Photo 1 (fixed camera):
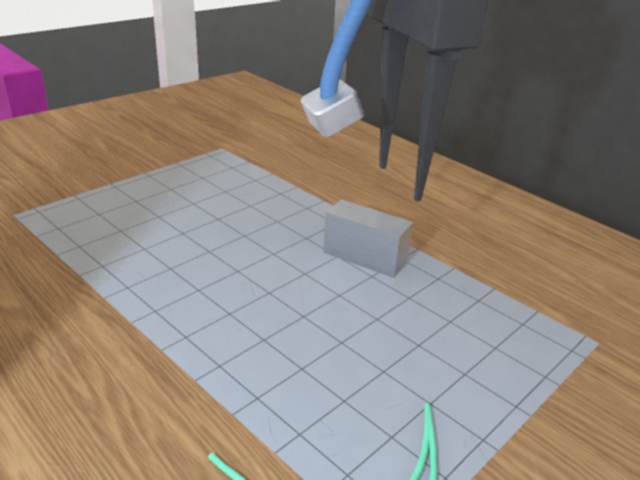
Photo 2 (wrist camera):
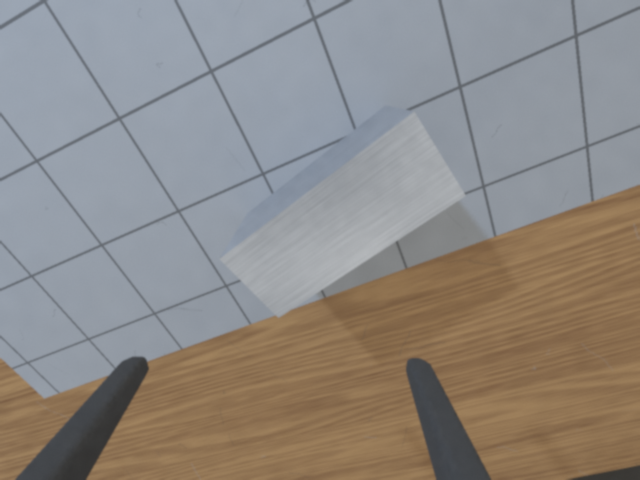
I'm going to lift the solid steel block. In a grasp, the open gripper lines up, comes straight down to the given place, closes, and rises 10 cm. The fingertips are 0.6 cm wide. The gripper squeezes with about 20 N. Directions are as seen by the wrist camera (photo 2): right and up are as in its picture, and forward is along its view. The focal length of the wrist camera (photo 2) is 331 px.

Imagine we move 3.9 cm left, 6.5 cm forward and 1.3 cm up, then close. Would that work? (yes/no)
no

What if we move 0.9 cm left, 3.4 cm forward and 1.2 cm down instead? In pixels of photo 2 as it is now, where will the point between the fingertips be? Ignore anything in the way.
(264, 361)

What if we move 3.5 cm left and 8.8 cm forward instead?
(230, 298)

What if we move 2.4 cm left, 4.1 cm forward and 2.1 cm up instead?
(224, 263)

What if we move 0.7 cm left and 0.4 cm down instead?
(245, 381)

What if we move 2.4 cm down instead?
(277, 466)
